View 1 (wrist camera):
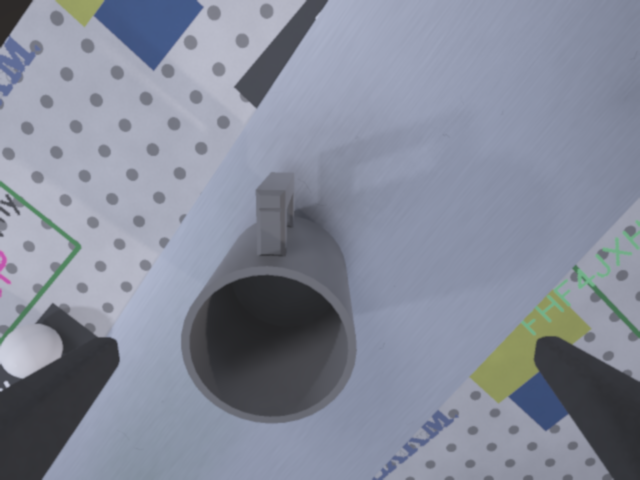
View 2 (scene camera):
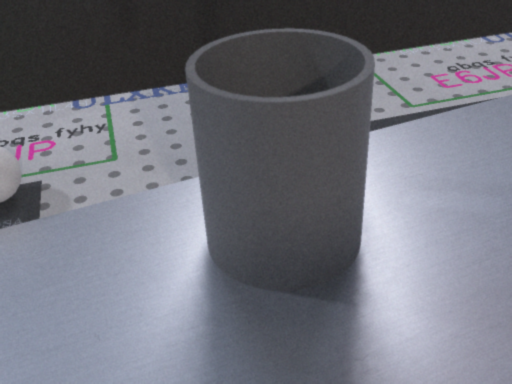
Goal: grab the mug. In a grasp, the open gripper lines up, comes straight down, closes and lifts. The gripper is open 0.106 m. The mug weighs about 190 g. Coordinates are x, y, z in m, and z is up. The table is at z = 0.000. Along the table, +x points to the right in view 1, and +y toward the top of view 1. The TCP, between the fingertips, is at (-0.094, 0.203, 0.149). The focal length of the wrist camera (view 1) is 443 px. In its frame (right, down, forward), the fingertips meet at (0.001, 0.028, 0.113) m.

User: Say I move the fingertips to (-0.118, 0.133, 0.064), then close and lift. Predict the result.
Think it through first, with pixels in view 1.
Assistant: Open fingertips: (167, 387) and (386, 387)
Their height above the table: 0.064 m
Way in: clear.
The fingers overlap it by 0.023 m from their tips.
They meet a corner or a slope.
That's too steep for friction to hold.
Answer: It slips out as the fingers close.
